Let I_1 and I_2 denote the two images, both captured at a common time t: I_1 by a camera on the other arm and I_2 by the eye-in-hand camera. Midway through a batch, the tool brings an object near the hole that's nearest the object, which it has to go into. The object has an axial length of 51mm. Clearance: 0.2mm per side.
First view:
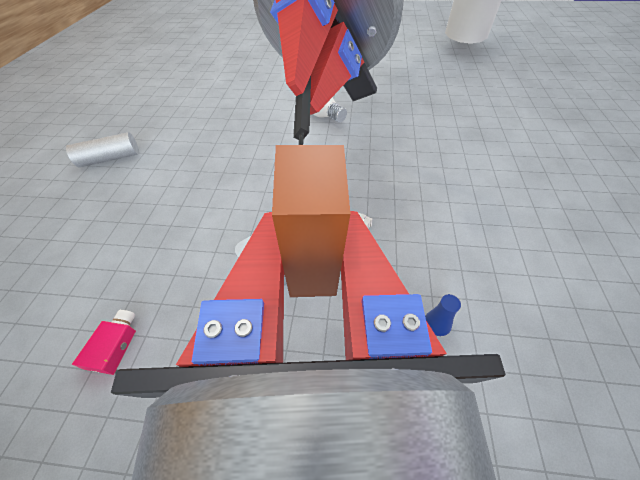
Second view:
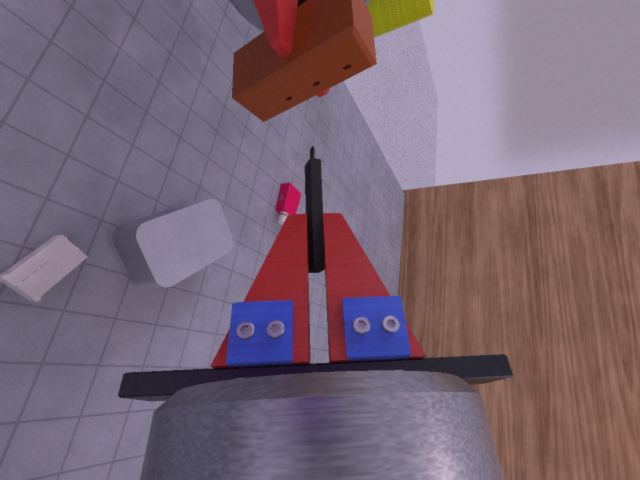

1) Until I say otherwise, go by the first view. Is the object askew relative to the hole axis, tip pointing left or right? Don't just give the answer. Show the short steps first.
Tip at (300, 146)
30 mm back along its center line: (302, 100)
If it were straight, that would be at (300, 101)
The difference has a component of 2.1 px right
At about 2.11 px/mm, that's 2.1 / 2.11 = 1.0 mm
Its back end leans asin(1.0 / 30) = 2° that way, so its tip points left
Final answer: left
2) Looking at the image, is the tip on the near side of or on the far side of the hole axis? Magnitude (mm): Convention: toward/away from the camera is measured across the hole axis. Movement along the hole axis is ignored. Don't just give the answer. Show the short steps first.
The first view: tip at (300, 146), hole at (301, 194)
The second view: tip at (312, 148), hole at (316, 84)
Let g be the gap along the axis, d the offset away from the first view's camera, and s the offset to the right in the first view
s ≈ -0.4 mm
In the first view it looks 20.5 mm out along the axis: 0.78 g - 0.63 d = 20.5
In the second view it looks 22.9 mm out along the axis: 0.73 g + 0.39 d - 0.56 s = 22.9
Solving: g = 29.2 mm, d = 3.6 mm
Final answer: far side, 3.6 mm
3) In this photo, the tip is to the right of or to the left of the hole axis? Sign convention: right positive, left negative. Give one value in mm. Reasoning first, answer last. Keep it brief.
Tip at (300, 146), hole at (301, 194)
Gap along the axis ≈ 29.2 mm
Pushed straight in, it lands at (300, 200)
Its miss has a component of 1.0 px left
Scale that way ≈ 2.66 px/mm
Offset = 1.0 / 2.66 = 0.4 mm
Final answer: -0.4
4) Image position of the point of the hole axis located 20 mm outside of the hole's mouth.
(301, 155)
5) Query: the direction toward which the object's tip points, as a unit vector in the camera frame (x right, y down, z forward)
[0.01, 0.88, -0.47]
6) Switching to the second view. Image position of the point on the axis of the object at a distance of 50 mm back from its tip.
(316, 267)
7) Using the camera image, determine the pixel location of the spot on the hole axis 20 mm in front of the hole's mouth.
(317, 124)
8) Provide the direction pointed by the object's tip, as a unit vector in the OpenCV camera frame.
[-0.04, -0.95, 0.30]
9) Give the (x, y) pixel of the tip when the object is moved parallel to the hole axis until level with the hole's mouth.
(309, 88)
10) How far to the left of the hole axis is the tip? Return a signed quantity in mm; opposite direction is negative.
2.7
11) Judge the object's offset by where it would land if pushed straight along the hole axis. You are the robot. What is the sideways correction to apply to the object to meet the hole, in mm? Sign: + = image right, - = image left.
+2.7 mm
